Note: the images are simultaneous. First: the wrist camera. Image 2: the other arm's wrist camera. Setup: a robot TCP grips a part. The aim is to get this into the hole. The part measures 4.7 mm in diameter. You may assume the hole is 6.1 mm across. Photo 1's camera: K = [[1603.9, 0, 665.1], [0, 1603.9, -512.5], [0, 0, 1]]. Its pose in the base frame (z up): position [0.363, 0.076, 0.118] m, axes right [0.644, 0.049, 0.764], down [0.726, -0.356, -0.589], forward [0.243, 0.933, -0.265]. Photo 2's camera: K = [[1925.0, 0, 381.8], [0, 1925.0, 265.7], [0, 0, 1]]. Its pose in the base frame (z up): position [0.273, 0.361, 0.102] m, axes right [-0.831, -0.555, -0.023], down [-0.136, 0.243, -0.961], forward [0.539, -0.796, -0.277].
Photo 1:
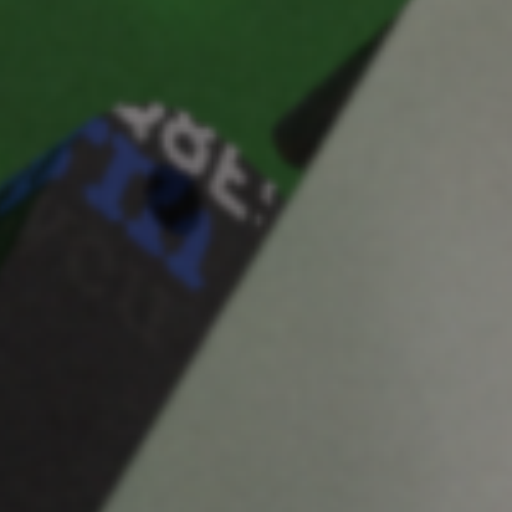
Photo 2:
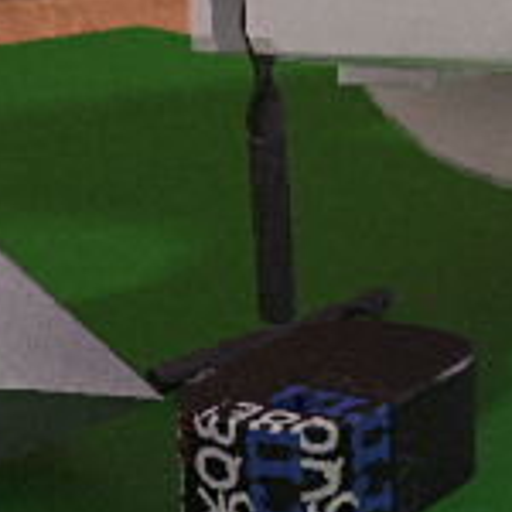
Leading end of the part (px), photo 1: (290, 148)
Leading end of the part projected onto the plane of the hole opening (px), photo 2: (281, 401)
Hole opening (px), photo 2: (296, 404)
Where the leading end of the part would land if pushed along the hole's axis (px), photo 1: (195, 213)
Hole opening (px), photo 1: (174, 198)
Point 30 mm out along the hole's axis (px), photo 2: (288, 174)
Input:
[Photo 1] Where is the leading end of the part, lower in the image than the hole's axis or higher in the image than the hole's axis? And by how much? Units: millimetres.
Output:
2 mm lower
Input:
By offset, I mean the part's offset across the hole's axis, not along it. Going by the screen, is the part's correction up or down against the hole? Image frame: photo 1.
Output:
The correction is up on the screen.
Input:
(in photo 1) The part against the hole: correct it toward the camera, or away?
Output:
toward the camera
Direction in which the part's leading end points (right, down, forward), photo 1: [-0.72, 0.67, 0.17]
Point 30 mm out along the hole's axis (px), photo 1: (438, 16)
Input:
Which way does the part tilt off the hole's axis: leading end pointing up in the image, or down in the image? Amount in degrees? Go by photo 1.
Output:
6° down
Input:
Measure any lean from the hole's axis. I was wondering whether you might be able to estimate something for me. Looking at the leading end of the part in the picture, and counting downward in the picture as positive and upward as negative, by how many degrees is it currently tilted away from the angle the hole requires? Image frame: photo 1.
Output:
+6°
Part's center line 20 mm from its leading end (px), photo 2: (268, 169)
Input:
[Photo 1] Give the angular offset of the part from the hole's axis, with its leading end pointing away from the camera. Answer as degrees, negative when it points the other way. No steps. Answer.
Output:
-4
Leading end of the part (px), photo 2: (277, 317)
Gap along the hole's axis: 11 mm
